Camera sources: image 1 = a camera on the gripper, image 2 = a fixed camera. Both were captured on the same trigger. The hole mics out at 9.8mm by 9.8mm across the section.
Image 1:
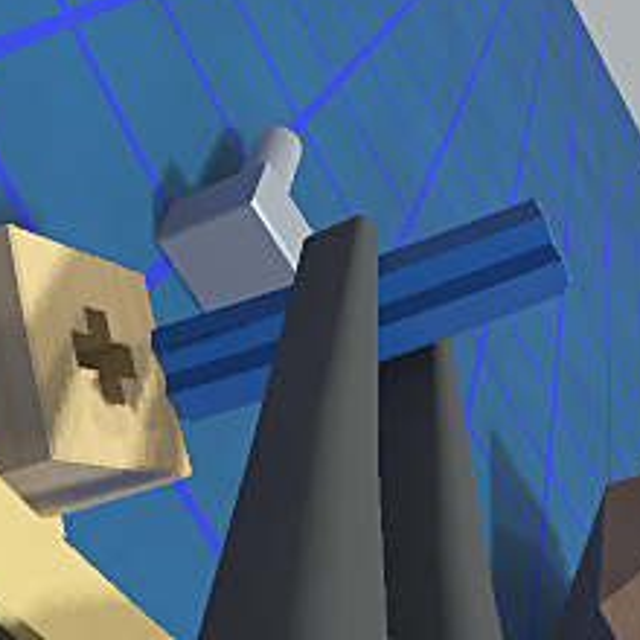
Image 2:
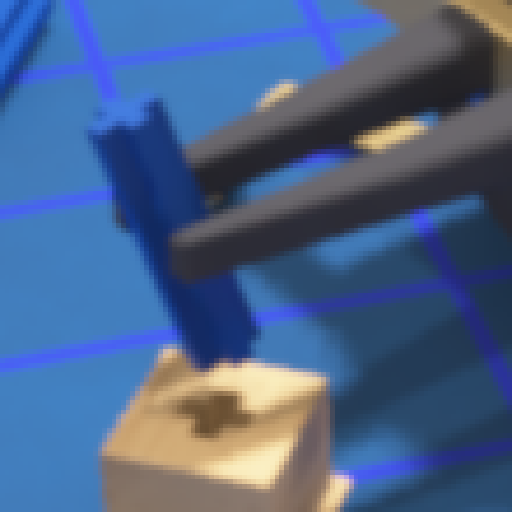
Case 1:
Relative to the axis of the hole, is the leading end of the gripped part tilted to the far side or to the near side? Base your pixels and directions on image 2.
Near side
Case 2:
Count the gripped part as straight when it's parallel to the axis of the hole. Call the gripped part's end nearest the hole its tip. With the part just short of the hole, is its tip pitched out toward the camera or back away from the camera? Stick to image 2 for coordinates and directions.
Out toward the camera
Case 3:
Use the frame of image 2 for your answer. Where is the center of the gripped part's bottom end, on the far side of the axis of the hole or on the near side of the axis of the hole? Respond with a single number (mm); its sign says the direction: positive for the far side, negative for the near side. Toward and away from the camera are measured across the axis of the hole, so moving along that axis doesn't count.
3.8
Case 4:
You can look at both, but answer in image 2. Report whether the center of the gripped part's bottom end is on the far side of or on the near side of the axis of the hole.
Far side
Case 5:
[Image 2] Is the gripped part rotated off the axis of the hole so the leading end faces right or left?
Right
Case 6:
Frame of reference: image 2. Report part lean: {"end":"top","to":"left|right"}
{"end":"top","to":"left"}
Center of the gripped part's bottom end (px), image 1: [169, 377]
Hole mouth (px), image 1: [104, 356]
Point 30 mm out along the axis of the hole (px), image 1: [385, 244]
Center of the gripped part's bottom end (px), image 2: [227, 353]
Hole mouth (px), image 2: [215, 413]
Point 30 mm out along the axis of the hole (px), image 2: [202, 218]
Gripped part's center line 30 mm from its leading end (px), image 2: [142, 158]
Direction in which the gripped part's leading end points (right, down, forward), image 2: [0.33, 0.83, 0.45]
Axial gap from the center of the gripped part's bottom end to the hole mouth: 6.5 mm
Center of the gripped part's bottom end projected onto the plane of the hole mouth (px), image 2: [230, 393]
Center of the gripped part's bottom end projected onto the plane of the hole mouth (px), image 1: [111, 397]
